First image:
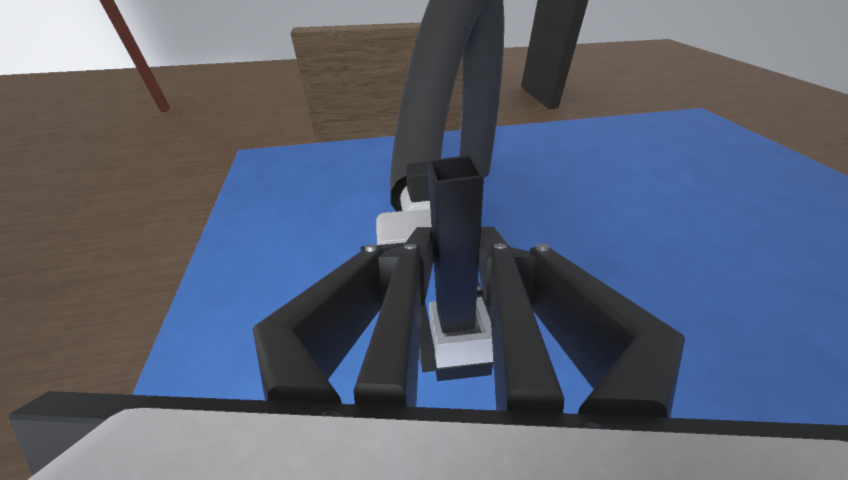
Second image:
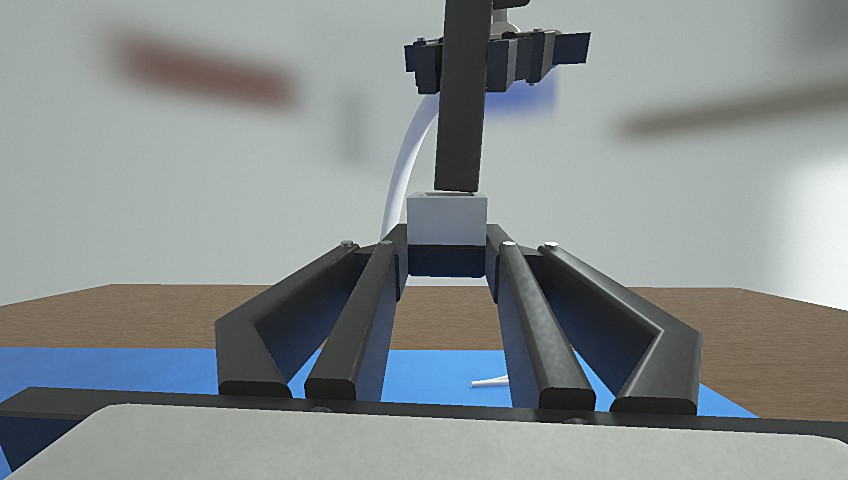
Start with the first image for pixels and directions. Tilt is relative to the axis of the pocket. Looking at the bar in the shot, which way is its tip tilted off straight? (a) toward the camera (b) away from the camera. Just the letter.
b

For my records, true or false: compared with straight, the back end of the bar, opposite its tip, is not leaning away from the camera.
True

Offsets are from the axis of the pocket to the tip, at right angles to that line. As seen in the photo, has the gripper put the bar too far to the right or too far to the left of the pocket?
It has put it too far to the left.

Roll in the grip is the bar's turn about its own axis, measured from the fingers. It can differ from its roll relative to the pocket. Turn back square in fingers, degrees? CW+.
+12°

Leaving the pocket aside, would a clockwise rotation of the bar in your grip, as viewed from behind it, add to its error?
No

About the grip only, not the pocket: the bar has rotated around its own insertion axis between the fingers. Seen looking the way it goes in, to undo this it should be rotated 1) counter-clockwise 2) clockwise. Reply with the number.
2

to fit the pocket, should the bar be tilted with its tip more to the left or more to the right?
left

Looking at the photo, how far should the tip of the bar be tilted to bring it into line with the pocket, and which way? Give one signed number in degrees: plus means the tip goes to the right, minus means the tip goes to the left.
-2°
